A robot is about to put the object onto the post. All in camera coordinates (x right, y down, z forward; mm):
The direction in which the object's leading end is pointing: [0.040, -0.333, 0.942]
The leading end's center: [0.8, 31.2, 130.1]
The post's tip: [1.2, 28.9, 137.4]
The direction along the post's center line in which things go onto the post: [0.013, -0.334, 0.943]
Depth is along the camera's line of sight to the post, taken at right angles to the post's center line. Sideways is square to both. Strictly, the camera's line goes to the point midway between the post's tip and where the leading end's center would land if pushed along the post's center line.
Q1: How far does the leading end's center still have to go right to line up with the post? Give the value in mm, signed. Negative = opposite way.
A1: 0.2

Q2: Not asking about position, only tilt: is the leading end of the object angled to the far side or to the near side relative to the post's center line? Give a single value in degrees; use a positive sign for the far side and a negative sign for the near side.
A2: 0

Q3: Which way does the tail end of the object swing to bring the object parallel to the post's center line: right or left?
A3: Right

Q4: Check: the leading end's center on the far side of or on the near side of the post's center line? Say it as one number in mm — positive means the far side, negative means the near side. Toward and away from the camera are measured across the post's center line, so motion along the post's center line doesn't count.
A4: -0.3
